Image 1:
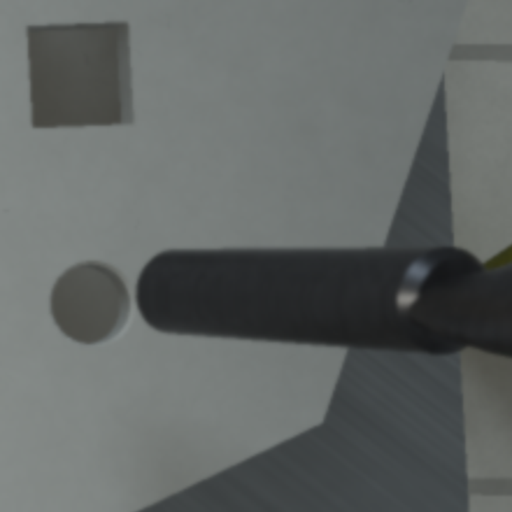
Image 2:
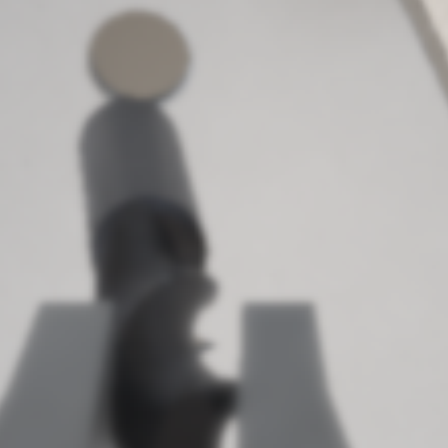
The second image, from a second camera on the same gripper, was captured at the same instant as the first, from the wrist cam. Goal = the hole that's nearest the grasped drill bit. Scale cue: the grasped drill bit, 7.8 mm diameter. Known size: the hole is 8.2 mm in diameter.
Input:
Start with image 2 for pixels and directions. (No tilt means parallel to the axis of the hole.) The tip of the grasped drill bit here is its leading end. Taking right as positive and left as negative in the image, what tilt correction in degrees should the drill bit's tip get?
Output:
5°

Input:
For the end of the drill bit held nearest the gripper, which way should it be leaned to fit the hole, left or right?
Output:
left

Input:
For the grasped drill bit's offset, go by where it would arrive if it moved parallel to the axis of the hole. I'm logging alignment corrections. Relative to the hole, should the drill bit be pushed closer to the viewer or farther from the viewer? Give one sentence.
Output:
It should be pushed closer to the viewer.

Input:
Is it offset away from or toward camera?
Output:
Away

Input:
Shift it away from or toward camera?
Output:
Toward

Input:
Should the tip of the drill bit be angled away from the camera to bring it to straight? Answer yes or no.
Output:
no

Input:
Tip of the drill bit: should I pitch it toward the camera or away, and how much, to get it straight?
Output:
Toward, 8°

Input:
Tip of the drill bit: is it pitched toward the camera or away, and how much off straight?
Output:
Away, 8°
